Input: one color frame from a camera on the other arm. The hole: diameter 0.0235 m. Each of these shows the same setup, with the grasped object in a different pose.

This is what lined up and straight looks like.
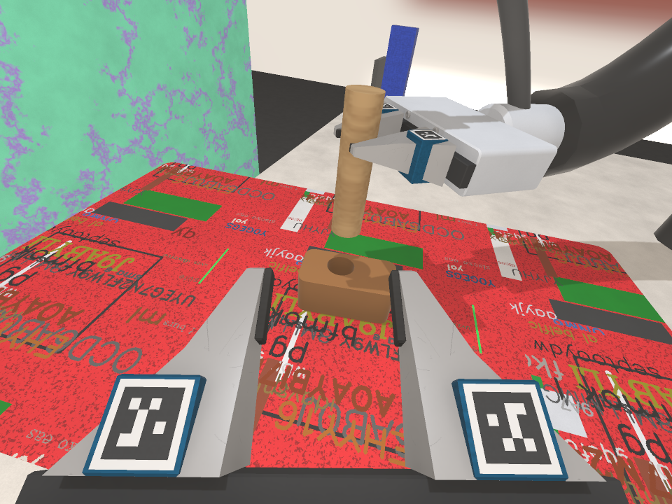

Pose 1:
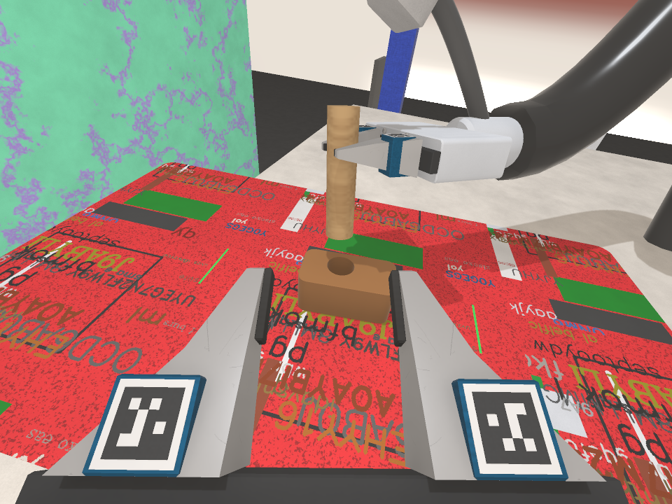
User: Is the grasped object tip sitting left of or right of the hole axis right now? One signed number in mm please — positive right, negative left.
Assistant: -4.7
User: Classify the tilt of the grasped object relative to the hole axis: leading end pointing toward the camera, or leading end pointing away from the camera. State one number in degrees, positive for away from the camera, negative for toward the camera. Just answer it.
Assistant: -11
